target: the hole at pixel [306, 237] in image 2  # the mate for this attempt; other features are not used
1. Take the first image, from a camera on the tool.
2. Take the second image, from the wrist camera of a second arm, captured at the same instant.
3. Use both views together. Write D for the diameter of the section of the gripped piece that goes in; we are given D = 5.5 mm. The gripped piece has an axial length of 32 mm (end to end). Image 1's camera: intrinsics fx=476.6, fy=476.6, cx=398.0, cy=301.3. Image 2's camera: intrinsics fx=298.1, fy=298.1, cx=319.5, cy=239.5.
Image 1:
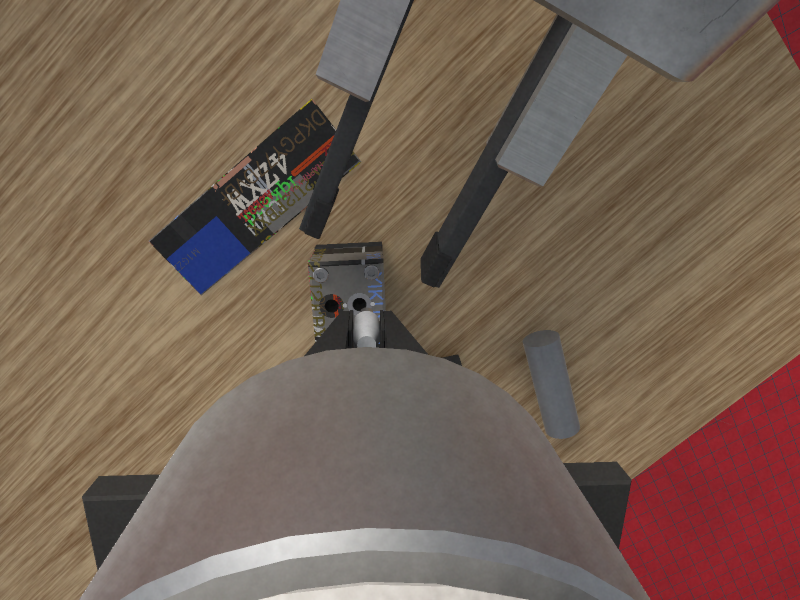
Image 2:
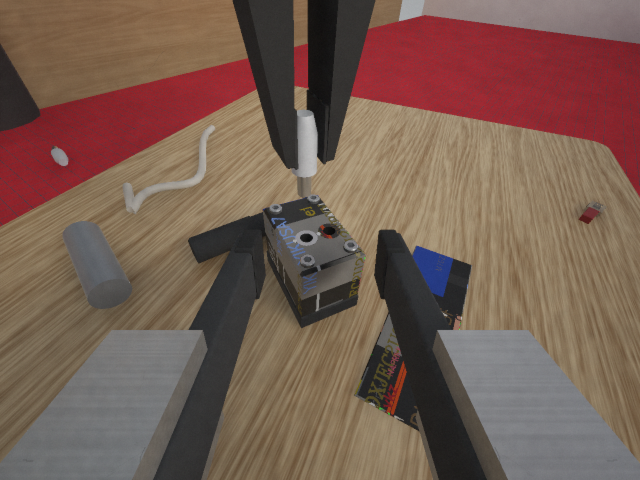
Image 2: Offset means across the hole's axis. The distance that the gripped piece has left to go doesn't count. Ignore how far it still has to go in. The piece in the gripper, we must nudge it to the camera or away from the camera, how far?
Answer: Away from the camera, 6.2 mm.
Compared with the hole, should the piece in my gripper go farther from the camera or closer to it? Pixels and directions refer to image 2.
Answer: It should go farther from the camera.
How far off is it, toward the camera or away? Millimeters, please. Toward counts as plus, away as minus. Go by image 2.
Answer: +6.2 mm
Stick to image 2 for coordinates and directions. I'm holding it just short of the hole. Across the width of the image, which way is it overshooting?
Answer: To the left.
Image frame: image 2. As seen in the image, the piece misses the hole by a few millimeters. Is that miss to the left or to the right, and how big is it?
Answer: To the left, 1.1 mm
